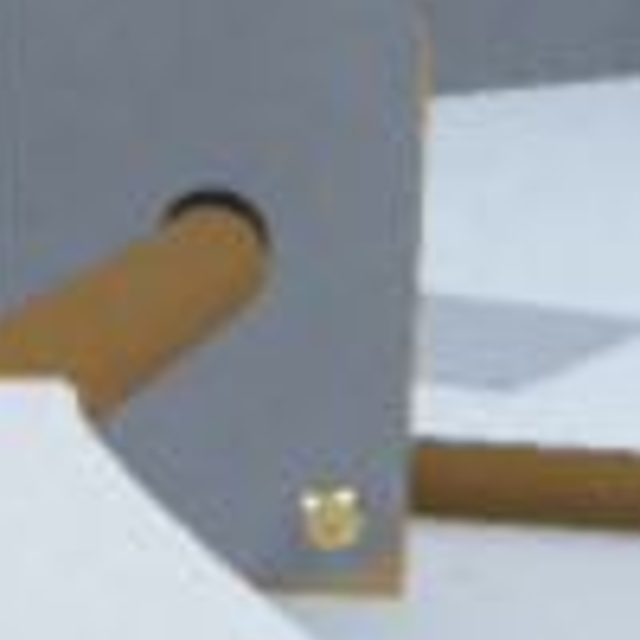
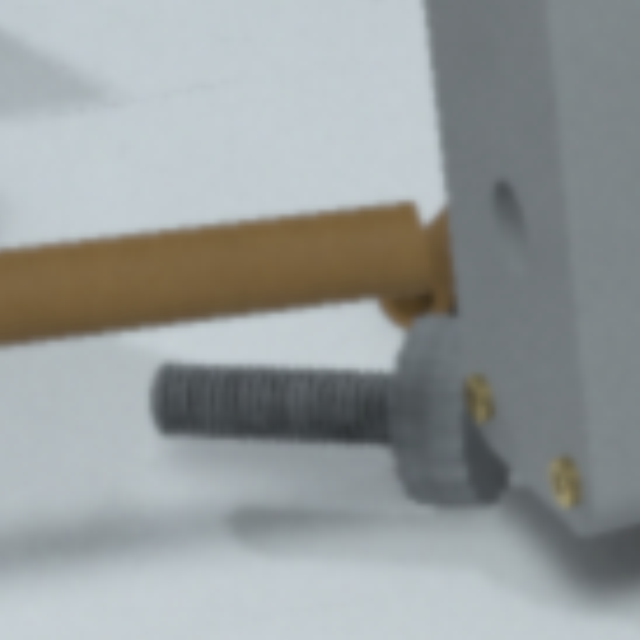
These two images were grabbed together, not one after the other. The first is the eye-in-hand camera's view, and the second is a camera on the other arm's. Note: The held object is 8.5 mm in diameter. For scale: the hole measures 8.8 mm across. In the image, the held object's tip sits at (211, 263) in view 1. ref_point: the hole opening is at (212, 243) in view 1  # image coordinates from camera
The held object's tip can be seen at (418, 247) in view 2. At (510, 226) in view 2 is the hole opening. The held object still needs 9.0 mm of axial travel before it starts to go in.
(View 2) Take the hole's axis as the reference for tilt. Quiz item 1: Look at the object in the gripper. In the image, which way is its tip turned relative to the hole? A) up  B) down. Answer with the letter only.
B

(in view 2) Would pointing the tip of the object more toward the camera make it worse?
Yes

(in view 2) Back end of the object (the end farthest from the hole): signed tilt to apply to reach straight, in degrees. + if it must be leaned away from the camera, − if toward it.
-5.8°

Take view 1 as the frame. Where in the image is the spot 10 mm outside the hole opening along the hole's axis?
(201, 265)

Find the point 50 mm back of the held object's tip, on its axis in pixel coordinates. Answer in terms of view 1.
(40, 376)

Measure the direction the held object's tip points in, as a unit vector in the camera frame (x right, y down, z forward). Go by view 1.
[0.17, -0.19, 0.97]

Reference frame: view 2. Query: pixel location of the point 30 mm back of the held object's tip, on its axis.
(77, 288)

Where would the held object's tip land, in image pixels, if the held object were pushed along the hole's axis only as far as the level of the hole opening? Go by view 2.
(512, 228)

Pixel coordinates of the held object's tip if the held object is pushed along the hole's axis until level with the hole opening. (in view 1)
(220, 243)
